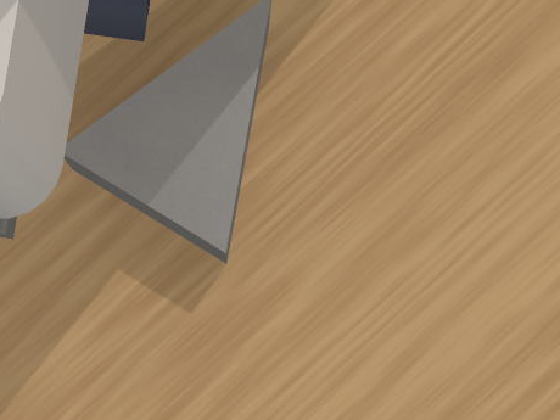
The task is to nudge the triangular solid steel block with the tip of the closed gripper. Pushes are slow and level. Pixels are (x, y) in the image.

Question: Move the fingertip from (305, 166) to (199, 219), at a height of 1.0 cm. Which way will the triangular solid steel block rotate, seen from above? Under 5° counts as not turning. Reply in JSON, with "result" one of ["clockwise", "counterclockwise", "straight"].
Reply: {"result": "clockwise"}

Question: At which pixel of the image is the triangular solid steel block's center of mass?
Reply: (187, 142)
